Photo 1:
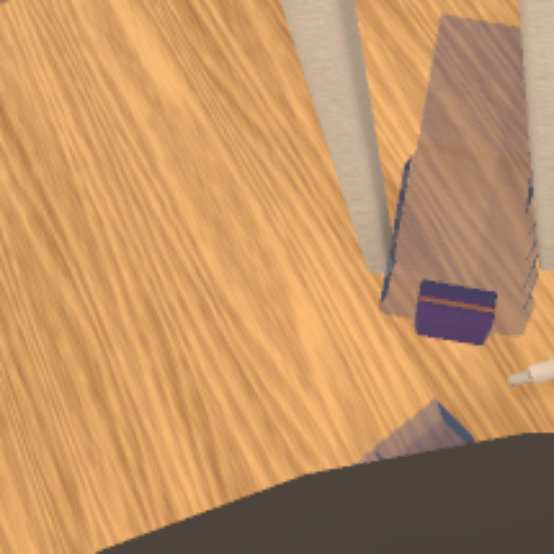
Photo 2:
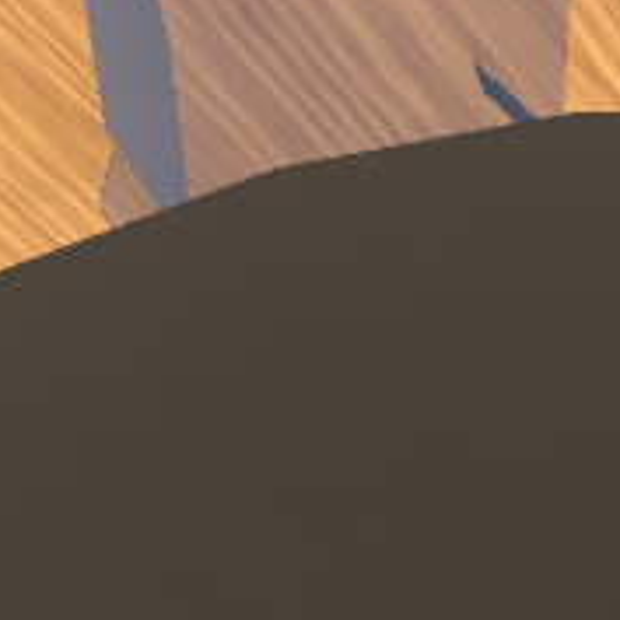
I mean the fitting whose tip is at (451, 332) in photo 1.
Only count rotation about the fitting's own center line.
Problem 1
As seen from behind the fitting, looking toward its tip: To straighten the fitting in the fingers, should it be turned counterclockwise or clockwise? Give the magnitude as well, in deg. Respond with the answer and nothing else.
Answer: clockwise, 19°

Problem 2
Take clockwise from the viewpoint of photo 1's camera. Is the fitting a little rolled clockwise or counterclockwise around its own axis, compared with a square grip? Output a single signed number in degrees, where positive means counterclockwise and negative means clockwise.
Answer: -19

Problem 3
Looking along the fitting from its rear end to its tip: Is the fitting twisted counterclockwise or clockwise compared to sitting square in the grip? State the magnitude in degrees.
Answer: counterclockwise, 19°
